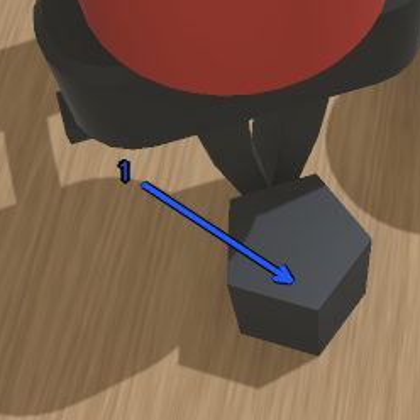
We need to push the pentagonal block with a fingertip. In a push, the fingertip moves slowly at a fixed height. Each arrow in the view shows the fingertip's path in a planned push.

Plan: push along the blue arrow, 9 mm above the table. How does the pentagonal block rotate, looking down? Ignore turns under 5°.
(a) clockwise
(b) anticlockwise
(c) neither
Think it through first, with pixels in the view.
The push goes from [144, 184] to [290, 280].
In the view, it goes mostly right.
The center of mass is at [294, 269]. Projected to the push's height, it's at [296, 284].
The push's line passes through the center of mass.
Pushing right, through the center of mass, slides it with almost no turn.
Answer: c
